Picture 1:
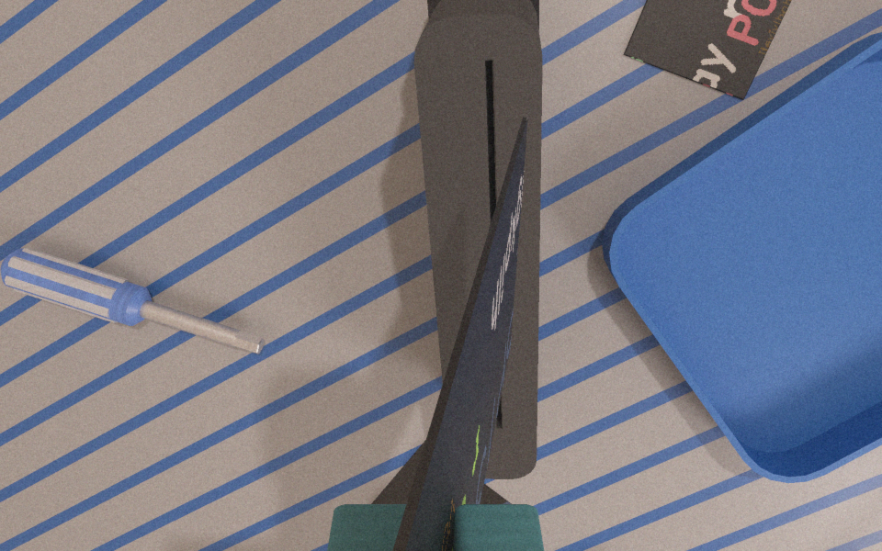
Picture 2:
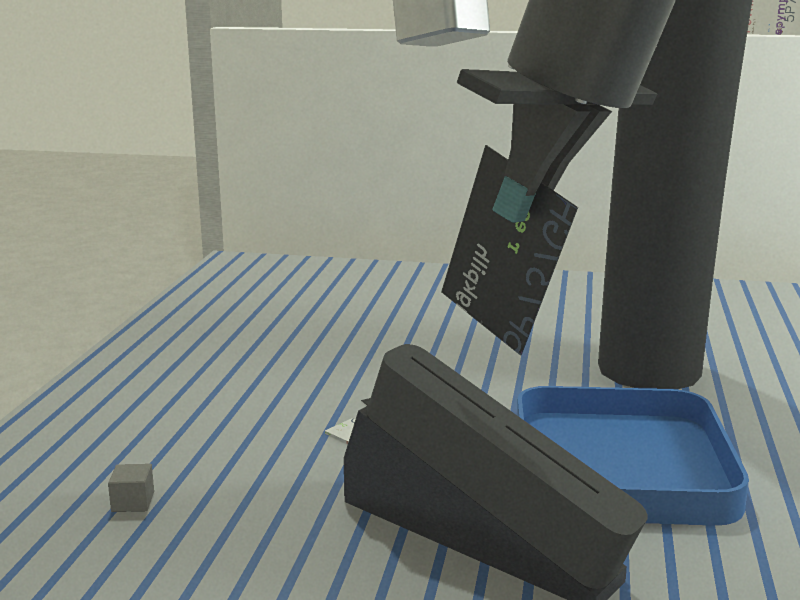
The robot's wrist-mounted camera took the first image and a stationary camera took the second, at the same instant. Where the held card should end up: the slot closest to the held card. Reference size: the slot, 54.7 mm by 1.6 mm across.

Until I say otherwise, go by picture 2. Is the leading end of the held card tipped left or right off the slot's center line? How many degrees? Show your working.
Leading end at (480, 323)
50 mm back along its center line: (508, 241)
If it were straight, that would be at (512, 235)
The difference has a component of 2.4 px left
At about 2.19 px/mm, that's 2.4 / 2.19 = 1.1 mm
Its back end leans asin(1.1 / 50) = 1° that way, so its leading end points right
Answer: 1° right
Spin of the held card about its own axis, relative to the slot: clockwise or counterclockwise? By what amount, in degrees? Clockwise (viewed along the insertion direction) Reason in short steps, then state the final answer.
Across its leading end, its midline runs from (443, 293) to (518, 354)
Matched to the slot, that would run from (441, 294) to (521, 352)
So it's rolled about 4° clockwise
Answer: 4° clockwise
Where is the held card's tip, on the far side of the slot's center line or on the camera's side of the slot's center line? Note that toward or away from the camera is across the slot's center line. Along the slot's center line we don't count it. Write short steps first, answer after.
Picture 2: leading end at (480, 323), slot at (451, 386)
Picture 1: leading end at (516, 245), slot at (491, 172)
Let g be the gap along the axis, d the offset away from picture 2's camera, and s the offset to the right in picture 2
s ≈ 2.4 mm
In picture 2 it looks 33.7 mm out along the axis: 0.82 g + 0.57 d = 33.7
In picture 1 it looks 5.9 mm across the axis (right is positive): 0.86 d + 0.52 s = 5.9
Solving: g = 37.3 mm, d = 5.4 mm
Answer: far side
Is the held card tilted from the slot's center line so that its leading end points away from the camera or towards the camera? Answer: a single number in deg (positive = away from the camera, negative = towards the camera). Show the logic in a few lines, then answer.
Leading end at (480, 323)
50 mm back along its center line: (508, 241)
If it were straight, that would be at (512, 235)
The difference has a component of 5.9 px towards the camera
At about 0.95 px/mm, that's 5.9 / 0.95 = 6.2 mm
Its back end leans asin(6.2 / 50) = 7° that way, so its leading end points away from the camera
Answer: 7
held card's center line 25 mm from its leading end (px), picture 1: (498, 322)
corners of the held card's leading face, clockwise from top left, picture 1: (522, 123), (527, 124), (510, 342), (506, 341)
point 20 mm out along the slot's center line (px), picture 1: (489, 208)
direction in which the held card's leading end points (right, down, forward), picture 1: [0.22, -0.56, 0.80]
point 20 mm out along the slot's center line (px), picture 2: (463, 354)
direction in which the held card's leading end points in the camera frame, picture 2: [-0.21, 0.76, 0.61]
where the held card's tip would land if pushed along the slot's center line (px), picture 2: (458, 382)
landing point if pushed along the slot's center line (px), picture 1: (515, 170)
